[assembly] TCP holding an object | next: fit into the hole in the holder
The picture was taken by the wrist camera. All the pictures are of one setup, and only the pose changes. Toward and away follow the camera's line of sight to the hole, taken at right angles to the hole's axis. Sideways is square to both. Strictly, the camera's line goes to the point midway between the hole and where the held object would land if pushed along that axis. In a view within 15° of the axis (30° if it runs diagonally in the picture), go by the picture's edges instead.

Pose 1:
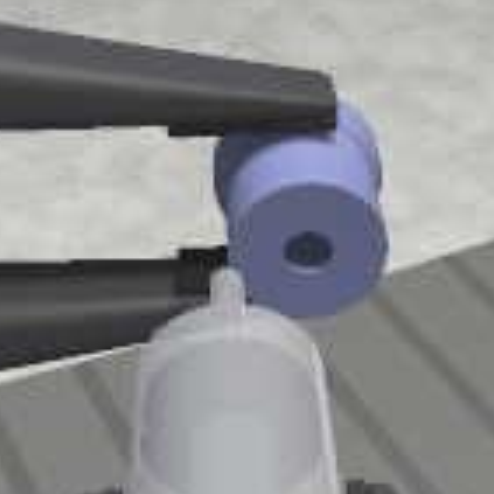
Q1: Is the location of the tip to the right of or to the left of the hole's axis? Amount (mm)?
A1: Left, 9.8 mm
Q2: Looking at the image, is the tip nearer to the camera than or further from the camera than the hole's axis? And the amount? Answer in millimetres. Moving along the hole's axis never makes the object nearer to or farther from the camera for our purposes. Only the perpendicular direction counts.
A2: Further, 1.3 mm
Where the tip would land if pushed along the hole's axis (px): (225, 269)

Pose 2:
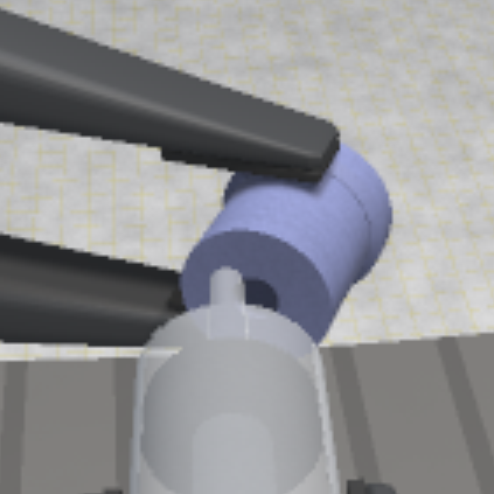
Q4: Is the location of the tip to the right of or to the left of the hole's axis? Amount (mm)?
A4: Left, 3.9 mm
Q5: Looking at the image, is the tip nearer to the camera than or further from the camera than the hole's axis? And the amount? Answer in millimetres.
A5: Nearer, 2.0 mm
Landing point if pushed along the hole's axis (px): (233, 269)

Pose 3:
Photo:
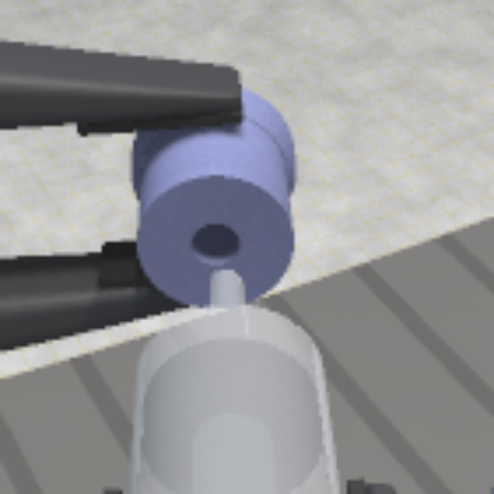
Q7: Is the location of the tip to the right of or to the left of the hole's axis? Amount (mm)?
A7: Right, 1.1 mm
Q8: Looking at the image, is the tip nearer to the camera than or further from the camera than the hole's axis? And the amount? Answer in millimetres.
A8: Further, 1.2 mm
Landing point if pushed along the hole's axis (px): (225, 252)

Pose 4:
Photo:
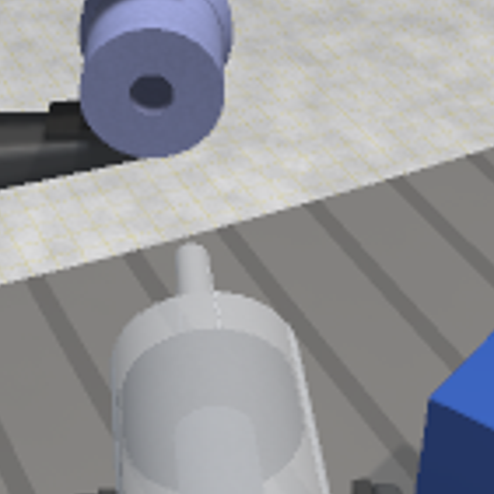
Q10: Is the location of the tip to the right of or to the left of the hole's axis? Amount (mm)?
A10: Right, 5.4 mm
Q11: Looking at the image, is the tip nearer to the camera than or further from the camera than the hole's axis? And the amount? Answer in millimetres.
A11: Further, 7.3 mm
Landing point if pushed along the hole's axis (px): (191, 145)
